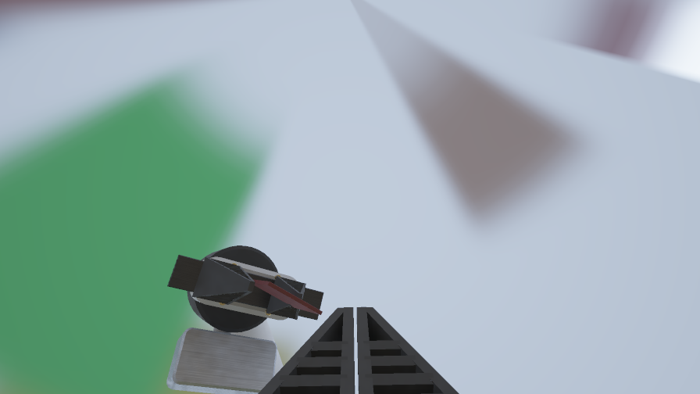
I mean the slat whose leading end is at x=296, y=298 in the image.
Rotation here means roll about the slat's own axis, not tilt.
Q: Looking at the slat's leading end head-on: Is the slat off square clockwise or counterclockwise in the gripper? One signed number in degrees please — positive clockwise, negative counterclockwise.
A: 14
